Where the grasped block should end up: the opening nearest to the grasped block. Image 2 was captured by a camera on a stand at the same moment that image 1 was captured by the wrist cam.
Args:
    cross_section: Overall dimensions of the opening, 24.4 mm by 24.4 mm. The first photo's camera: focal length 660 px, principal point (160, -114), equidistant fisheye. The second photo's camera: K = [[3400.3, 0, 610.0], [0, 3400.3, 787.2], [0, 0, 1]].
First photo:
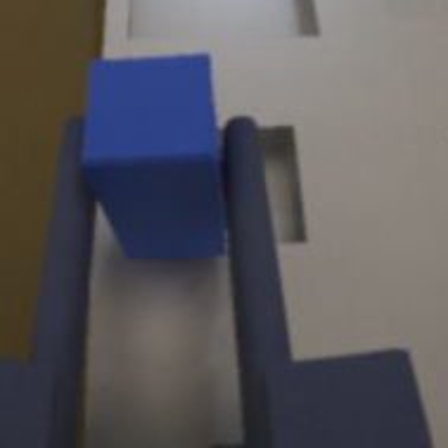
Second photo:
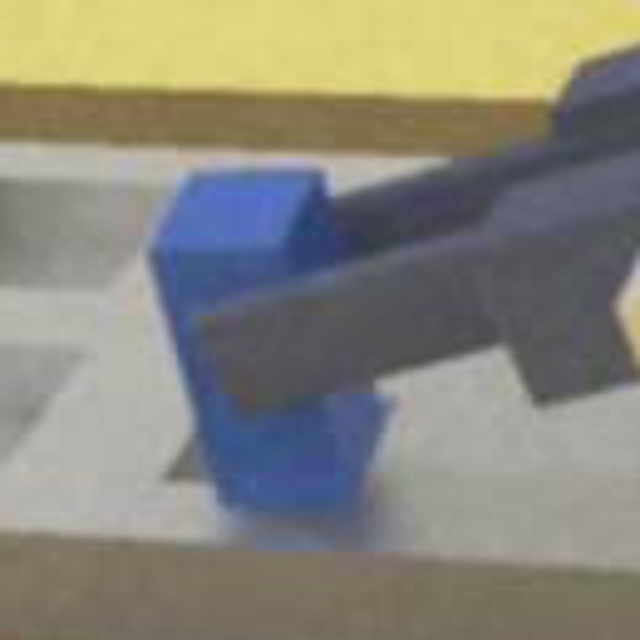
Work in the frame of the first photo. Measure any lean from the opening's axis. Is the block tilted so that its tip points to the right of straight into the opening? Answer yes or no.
yes
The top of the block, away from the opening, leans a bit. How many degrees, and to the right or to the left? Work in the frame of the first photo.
7° to the left
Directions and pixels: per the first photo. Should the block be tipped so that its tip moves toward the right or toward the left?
Its tip should move toward the left.
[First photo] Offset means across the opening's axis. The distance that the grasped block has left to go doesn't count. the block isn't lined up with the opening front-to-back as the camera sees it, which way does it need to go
back, away from the camera
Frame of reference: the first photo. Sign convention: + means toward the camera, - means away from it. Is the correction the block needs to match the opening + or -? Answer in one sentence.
The correction is -.
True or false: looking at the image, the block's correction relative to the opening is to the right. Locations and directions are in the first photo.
True
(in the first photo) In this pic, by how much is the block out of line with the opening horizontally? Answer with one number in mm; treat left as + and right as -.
+9.4 mm
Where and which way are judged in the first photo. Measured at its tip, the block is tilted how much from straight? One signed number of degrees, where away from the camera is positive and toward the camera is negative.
-3°
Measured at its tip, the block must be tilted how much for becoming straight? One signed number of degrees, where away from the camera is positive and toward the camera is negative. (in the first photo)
+3°
